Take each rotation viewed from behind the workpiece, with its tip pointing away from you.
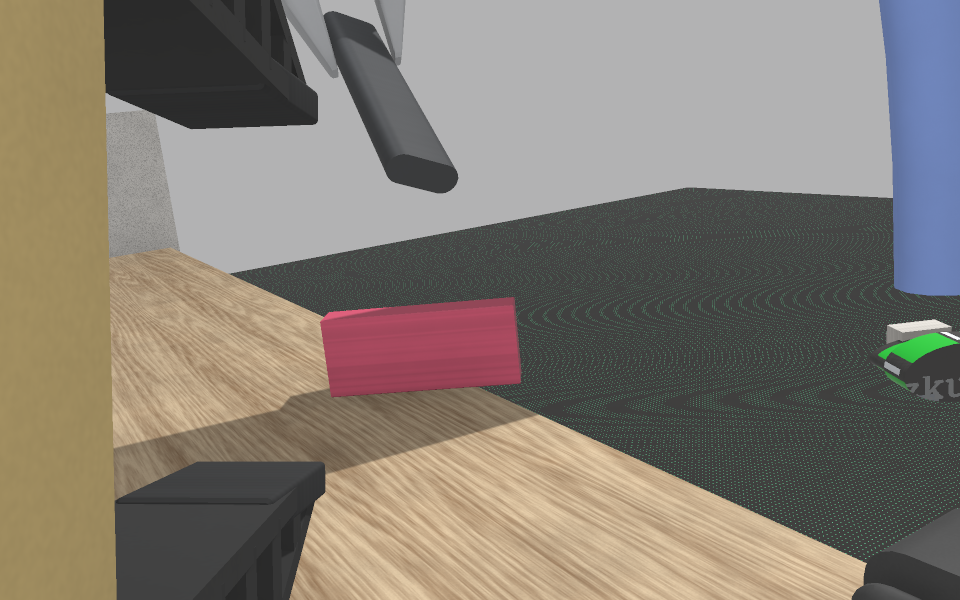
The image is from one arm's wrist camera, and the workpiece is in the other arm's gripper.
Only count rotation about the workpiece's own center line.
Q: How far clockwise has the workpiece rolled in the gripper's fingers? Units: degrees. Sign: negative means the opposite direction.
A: -30
